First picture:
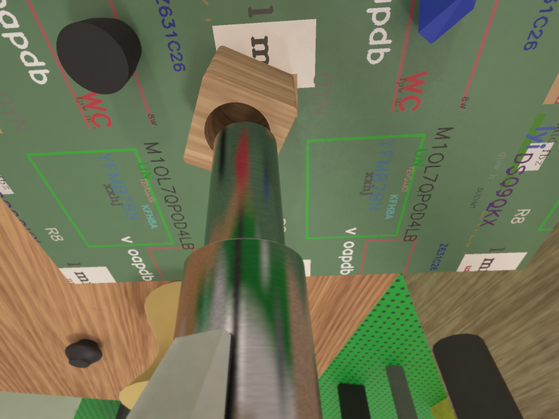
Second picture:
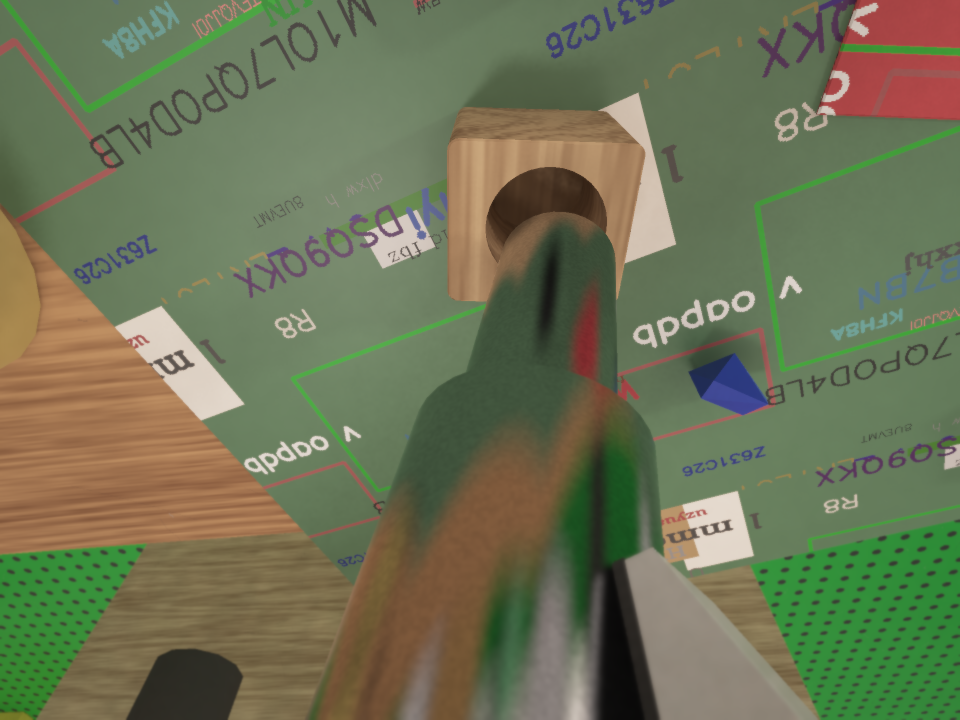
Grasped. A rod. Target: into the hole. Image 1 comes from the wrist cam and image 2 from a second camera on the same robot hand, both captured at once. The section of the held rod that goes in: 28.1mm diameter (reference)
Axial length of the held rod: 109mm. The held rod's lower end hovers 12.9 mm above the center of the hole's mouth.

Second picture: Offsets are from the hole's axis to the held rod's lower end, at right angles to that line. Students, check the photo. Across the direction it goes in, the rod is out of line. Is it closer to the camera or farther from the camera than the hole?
Farther
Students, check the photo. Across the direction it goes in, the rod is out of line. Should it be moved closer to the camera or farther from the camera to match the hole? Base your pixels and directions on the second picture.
Closer
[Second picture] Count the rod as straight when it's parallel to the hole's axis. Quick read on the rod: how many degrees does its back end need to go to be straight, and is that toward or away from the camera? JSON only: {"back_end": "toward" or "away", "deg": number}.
{"back_end": "toward", "deg": 4}
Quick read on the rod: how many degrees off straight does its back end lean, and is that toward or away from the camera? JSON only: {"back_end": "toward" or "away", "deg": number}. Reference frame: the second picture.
{"back_end": "away", "deg": 4}
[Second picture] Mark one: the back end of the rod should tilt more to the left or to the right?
right
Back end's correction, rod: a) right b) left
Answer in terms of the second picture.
a
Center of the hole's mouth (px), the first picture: (237, 134)
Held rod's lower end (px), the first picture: (245, 147)
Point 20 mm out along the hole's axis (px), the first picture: (233, 156)
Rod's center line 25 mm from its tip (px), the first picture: (245, 189)
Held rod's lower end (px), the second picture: (557, 264)
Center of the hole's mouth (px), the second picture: (545, 228)
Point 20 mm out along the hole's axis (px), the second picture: (552, 259)
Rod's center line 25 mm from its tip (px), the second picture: (548, 324)
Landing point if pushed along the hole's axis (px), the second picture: (552, 244)
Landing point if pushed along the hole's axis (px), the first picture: (247, 133)
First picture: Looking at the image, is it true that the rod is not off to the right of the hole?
No
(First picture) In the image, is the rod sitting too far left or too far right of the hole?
Right
